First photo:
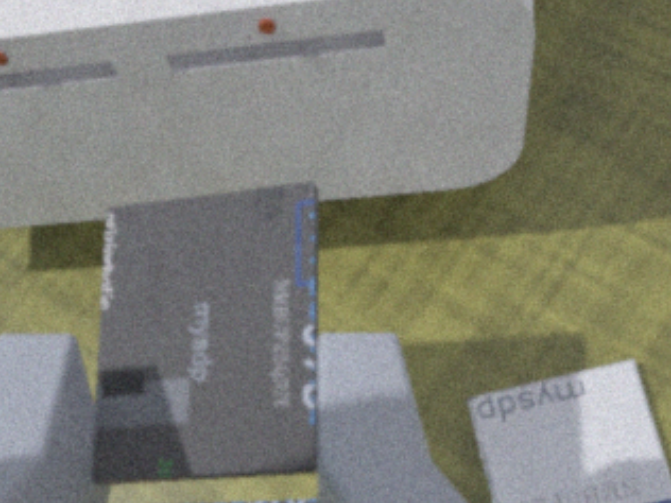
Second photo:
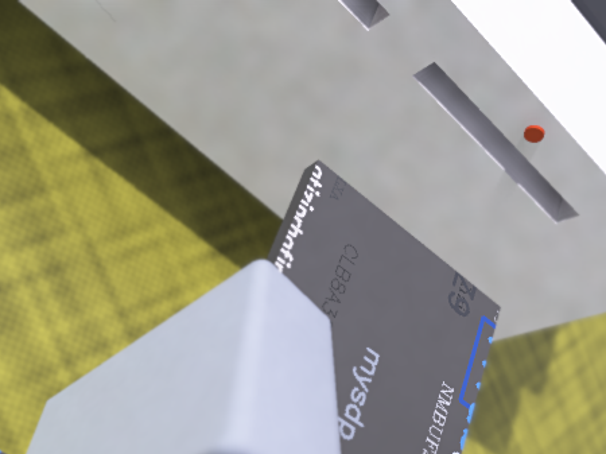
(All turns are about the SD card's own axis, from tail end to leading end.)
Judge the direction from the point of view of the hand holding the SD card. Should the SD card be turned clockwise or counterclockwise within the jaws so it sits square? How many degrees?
Clockwise, 12°
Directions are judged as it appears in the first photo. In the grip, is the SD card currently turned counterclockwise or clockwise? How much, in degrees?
Counterclockwise, 12°
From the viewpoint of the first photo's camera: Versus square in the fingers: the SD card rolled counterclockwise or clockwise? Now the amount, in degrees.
Counterclockwise, 12°
